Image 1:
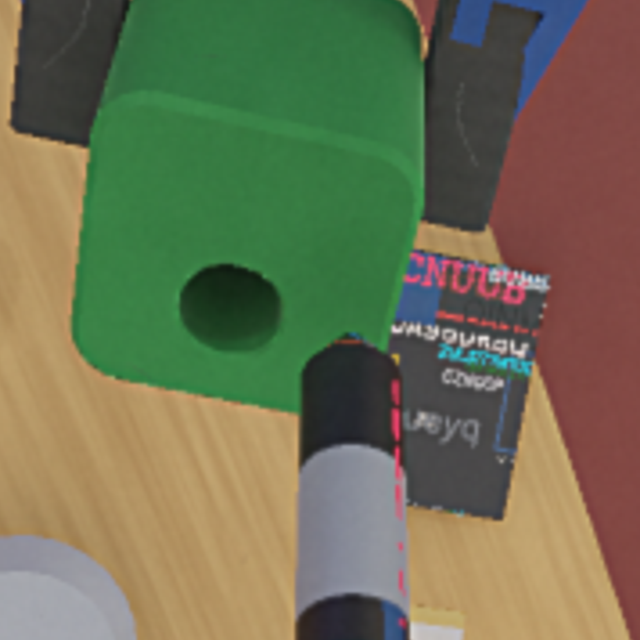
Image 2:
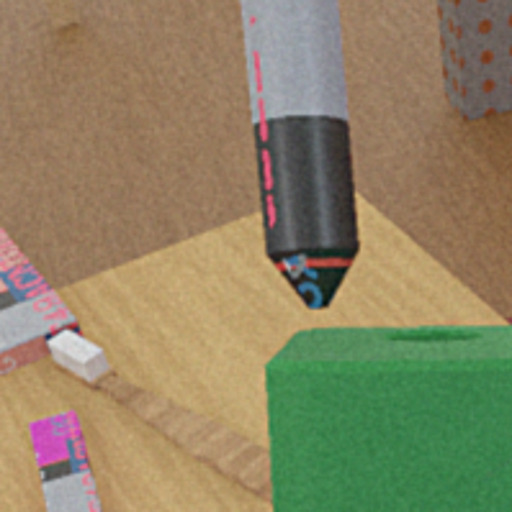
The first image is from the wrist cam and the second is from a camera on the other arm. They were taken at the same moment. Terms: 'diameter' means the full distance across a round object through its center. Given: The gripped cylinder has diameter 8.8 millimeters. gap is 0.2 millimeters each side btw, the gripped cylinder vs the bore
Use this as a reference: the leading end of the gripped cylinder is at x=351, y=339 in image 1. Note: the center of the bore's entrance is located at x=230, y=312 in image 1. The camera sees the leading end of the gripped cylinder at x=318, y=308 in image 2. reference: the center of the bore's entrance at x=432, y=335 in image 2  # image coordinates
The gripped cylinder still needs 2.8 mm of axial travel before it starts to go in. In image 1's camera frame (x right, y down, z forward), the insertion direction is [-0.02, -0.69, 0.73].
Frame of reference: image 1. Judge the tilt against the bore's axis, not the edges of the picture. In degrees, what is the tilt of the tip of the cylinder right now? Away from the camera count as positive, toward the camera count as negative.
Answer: -8°
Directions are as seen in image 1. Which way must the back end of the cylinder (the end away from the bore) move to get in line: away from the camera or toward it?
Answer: Toward it
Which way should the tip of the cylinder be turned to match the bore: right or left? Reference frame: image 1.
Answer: Right
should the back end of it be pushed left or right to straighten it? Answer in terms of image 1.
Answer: left
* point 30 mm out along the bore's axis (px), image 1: x=197, y=532
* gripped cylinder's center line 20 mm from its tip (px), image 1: x=352, y=509
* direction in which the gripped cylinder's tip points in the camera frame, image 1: [-0.04, -0.79, 0.61]
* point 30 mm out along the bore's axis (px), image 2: x=425, y=8
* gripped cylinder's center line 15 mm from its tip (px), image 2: x=303, y=147
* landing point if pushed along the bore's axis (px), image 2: x=320, y=338
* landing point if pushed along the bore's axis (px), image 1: x=352, y=322
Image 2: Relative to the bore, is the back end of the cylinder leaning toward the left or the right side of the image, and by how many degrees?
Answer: Toward the left side, 3 degrees
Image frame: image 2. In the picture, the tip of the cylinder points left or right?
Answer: right
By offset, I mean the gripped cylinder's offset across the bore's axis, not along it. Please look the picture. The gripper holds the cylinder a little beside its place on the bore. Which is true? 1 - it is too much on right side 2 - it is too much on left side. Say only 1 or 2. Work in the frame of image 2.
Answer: 2
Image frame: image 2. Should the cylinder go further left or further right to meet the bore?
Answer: right
